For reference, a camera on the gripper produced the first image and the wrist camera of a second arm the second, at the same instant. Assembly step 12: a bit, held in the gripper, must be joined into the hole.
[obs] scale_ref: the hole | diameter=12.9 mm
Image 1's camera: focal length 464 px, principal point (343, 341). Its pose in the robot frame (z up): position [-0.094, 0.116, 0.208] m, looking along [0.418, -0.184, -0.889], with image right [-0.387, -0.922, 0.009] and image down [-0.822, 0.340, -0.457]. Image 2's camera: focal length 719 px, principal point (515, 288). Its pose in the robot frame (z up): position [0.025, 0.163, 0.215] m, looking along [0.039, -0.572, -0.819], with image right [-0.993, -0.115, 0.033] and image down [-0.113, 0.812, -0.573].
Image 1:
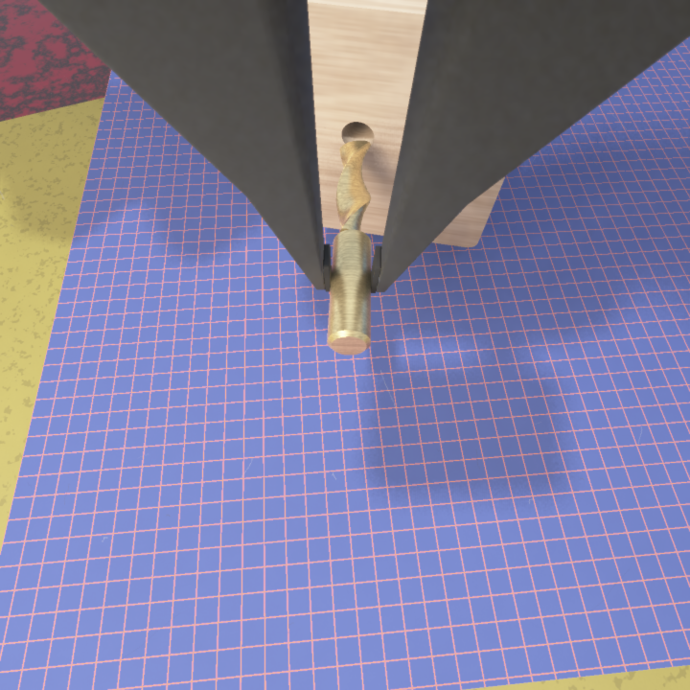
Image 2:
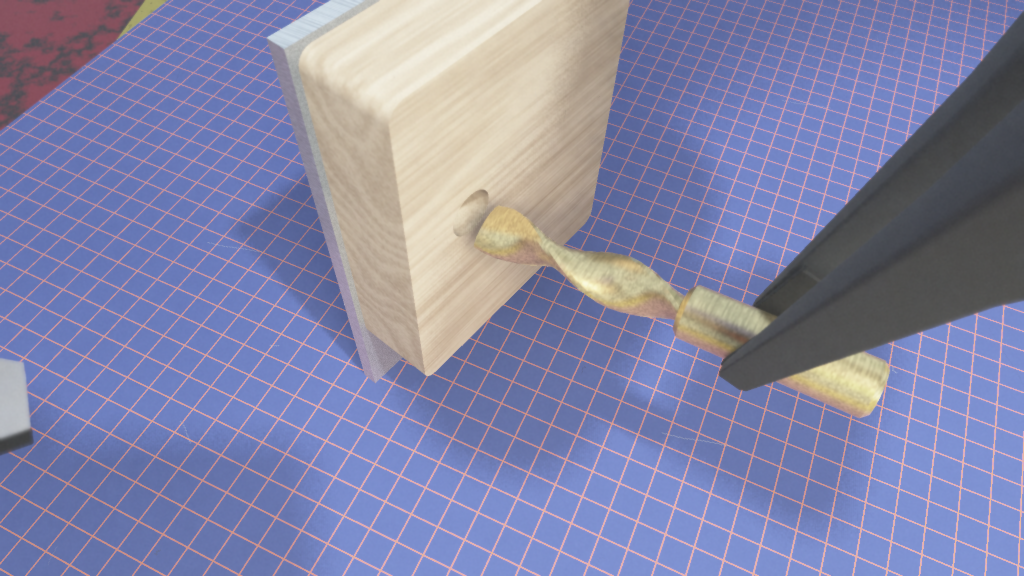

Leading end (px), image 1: (355, 147)
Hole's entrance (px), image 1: (357, 136)
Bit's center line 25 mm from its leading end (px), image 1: (353, 190)
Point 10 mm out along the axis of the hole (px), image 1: (353, 154)
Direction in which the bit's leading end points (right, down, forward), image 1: [0.03, -0.84, 0.54]
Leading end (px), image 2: (487, 226)
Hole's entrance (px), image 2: (471, 213)
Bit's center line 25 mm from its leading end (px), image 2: (580, 265)
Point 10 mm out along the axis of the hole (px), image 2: (503, 234)
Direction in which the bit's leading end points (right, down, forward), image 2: [-0.85, -0.39, 0.35]
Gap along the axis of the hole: 5.2 mm
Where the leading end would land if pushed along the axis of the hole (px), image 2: (470, 215)
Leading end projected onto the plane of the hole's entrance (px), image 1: (357, 138)

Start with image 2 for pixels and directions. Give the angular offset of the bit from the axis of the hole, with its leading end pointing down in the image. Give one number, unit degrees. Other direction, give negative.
10

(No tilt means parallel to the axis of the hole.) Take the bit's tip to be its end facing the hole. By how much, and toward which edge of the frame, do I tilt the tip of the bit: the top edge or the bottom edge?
10° toward the top edge

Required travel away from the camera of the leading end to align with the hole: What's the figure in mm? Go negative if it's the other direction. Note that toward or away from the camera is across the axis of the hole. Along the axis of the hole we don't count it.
-0.5

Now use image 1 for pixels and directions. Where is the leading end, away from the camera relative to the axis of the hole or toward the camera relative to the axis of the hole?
Away

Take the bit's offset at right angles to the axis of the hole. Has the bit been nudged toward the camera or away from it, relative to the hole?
Away from it

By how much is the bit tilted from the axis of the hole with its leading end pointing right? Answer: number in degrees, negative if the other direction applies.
-7

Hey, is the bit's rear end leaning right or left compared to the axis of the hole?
Right

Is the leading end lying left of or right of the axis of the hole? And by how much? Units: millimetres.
0.0 mm
